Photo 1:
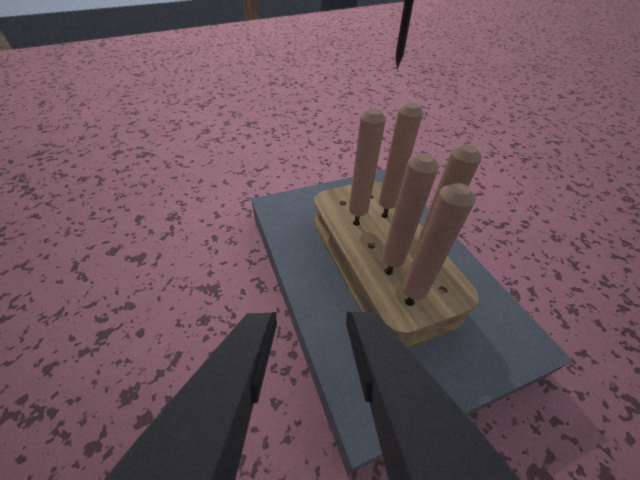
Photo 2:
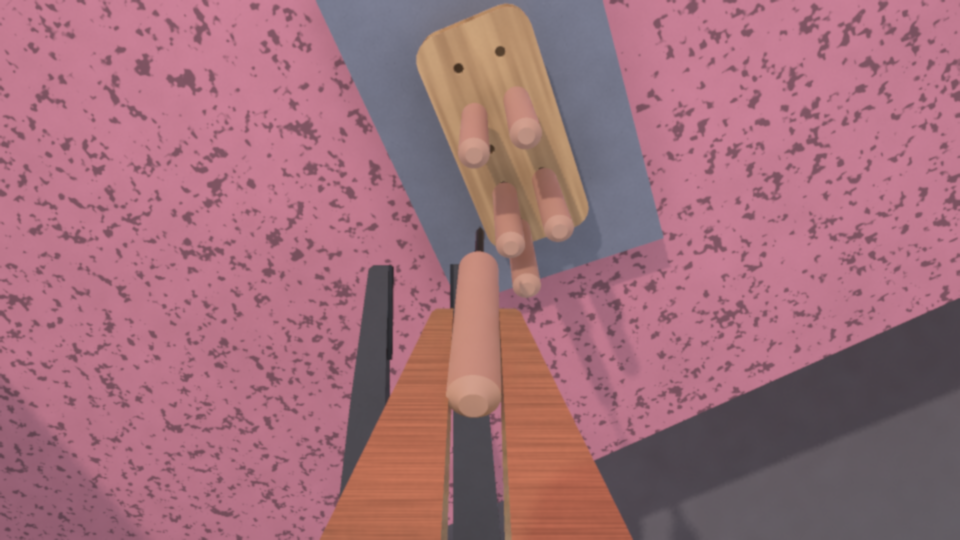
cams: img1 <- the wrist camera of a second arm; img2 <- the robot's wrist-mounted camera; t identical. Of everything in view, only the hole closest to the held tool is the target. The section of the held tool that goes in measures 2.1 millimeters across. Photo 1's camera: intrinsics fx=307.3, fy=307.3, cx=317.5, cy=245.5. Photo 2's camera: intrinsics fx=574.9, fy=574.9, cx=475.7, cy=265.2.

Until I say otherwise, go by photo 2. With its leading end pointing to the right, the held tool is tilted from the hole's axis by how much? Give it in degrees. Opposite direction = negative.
1.2
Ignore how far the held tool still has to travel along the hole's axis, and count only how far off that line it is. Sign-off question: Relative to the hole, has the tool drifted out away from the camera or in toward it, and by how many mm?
In toward the camera, 0.9 mm
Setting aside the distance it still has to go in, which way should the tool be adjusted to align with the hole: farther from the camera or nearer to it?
Farther
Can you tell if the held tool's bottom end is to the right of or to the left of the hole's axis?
Left
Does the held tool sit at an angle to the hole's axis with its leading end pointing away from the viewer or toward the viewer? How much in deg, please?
0.2° toward
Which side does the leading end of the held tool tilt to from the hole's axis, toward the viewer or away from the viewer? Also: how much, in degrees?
0.2° toward
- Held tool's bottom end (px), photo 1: (397, 68)
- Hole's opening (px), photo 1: (371, 245)
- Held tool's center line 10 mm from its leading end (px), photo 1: (405, 21)
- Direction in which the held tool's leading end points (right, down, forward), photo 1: [0.00, 0.67, 0.74]
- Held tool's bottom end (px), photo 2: (480, 227)
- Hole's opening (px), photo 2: (489, 149)
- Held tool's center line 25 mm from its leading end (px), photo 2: (478, 276)
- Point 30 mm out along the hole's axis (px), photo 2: (491, 178)
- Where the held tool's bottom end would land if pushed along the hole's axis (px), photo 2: (479, 147)
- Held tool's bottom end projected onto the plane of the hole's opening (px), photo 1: (362, 244)
